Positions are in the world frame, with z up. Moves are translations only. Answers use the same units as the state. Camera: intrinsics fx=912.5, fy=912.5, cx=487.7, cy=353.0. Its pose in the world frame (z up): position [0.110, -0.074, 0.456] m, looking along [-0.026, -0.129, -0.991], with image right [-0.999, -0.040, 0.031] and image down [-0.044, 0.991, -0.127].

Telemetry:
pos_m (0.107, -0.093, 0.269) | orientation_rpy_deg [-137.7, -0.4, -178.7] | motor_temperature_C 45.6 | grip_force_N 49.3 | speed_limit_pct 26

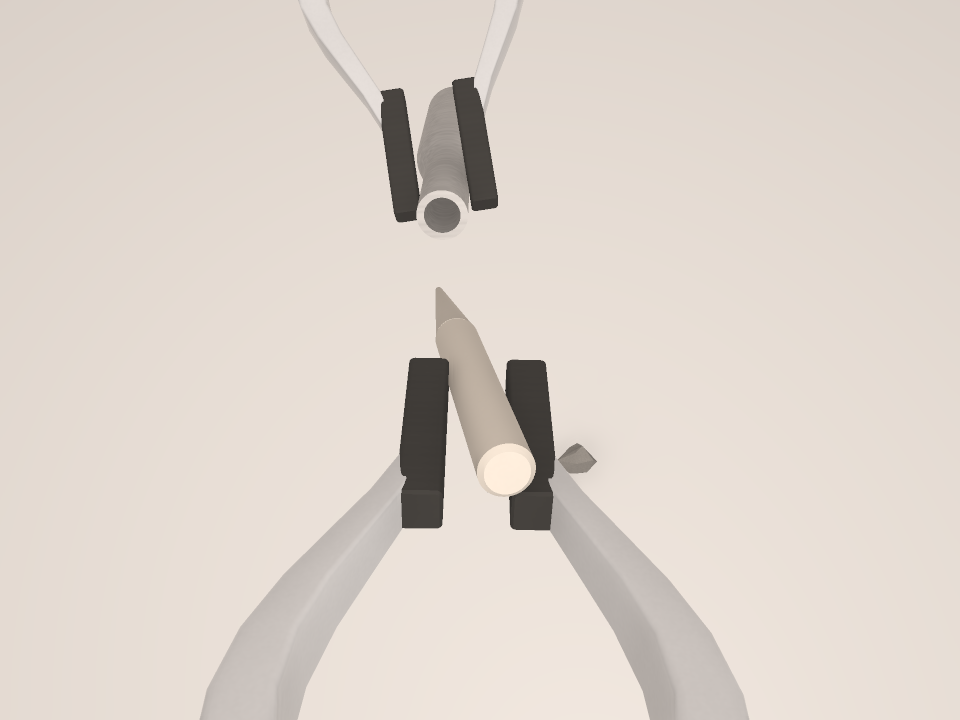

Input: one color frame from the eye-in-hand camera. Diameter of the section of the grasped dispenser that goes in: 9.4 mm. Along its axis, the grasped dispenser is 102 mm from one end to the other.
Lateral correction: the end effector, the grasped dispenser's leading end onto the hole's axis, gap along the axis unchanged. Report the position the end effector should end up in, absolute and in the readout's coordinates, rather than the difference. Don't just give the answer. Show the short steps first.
Now at (0.107, -0.093, 0.269)
Move by (0.000, -0.011, 0.008)
x: 0.107 + 0.000 = 0.107
y: -0.093 - 0.011 = -0.104
z: 0.269 + 0.008 = 0.277
Answer: (0.107, -0.104, 0.277)
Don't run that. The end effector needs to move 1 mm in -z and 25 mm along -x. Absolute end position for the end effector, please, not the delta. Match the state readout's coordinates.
(0.082, -0.093, 0.268)
